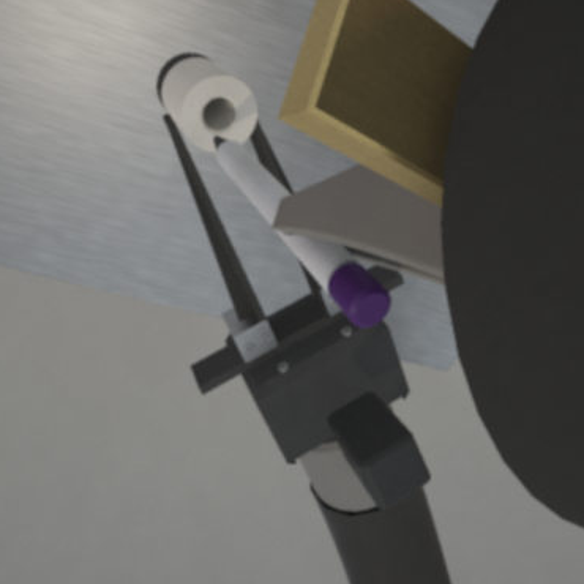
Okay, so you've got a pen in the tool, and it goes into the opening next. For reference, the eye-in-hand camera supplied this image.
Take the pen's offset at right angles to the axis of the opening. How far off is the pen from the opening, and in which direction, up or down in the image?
7 mm down
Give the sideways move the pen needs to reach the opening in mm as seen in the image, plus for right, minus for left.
+3 mm
